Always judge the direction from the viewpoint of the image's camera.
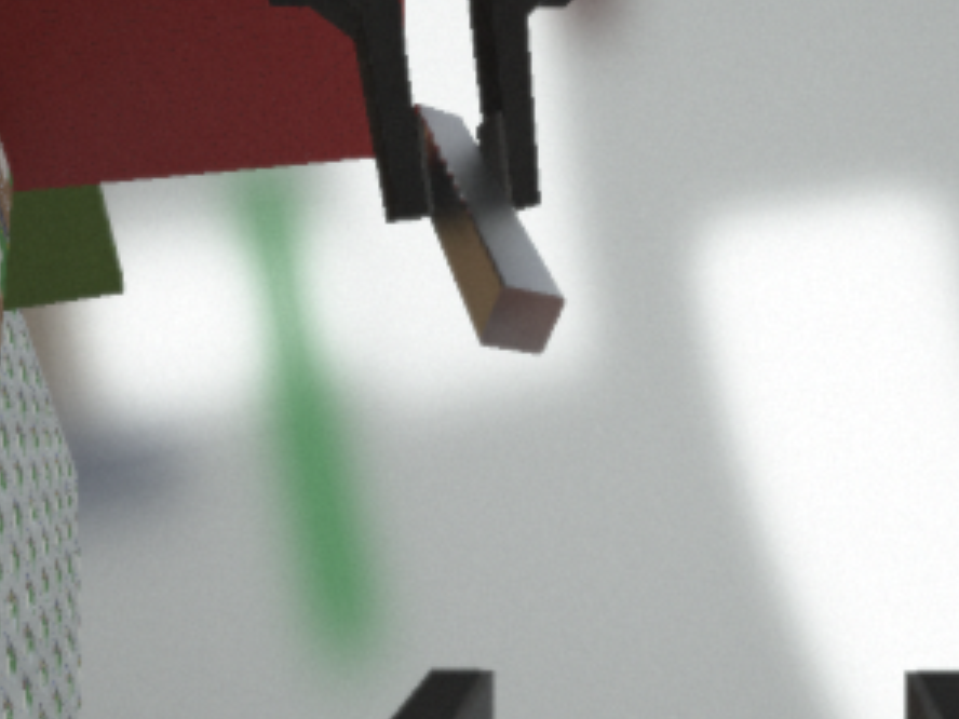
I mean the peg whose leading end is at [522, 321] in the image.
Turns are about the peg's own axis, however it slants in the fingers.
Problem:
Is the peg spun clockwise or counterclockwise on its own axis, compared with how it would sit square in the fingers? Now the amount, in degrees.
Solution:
Clockwise, 21 deg
